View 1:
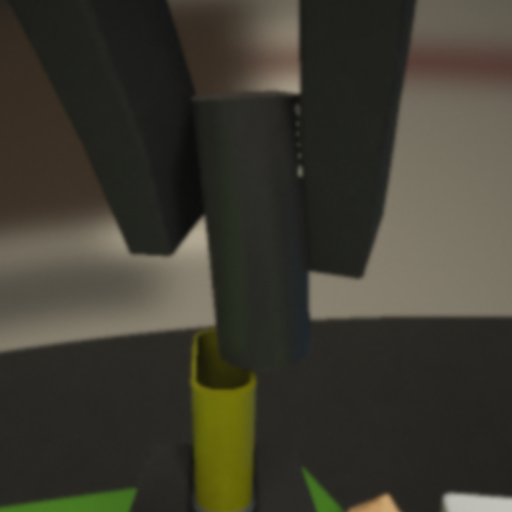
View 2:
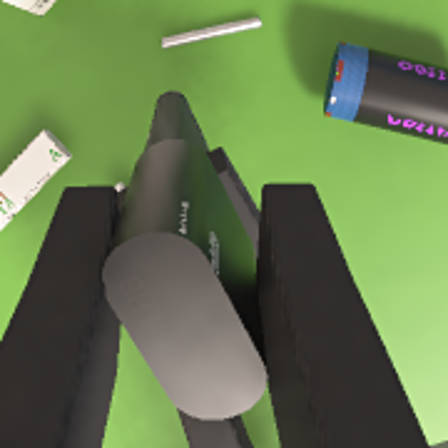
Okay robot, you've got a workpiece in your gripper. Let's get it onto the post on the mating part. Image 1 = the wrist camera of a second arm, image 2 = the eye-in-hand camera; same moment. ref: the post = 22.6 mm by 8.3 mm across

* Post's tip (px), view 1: (222, 357)
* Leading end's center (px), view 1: (258, 326)
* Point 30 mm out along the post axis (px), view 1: (219, 140)
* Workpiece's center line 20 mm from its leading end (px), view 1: (249, 194)
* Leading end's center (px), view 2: (195, 216)
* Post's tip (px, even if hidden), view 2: (178, 253)
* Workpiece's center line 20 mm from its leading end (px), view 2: (191, 277)
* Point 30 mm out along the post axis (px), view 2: (175, 339)
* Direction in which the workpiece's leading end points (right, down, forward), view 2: [0.08, -0.44, 0.89]
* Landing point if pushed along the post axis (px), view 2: (195, 211)
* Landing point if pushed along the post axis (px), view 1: (257, 342)
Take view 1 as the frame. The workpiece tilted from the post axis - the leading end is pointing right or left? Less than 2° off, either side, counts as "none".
Right
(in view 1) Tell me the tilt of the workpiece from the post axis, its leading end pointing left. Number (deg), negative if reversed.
-4
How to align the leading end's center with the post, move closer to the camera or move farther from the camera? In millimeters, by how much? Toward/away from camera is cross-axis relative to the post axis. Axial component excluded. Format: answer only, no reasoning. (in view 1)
5.6 mm closer
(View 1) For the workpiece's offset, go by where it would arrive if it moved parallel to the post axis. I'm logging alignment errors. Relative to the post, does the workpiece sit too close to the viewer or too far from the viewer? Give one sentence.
It sits too far from the viewer.
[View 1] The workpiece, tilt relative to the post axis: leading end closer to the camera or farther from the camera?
Farther
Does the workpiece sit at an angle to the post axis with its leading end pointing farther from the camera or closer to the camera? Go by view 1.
Farther
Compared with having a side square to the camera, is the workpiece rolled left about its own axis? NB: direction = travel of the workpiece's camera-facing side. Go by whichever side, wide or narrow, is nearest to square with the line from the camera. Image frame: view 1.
No
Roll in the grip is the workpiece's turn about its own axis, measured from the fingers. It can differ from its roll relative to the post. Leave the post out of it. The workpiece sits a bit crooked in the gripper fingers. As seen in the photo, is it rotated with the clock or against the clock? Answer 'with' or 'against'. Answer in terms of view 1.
against
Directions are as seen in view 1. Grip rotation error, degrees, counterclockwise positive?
+26°
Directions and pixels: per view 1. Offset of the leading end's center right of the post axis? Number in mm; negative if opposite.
5.1
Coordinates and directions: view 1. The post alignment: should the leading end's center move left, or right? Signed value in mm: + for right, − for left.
-5.1
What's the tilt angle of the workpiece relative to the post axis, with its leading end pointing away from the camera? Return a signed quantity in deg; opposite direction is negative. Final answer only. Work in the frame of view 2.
-5
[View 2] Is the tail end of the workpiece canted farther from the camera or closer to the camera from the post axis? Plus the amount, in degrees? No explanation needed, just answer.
5° farther
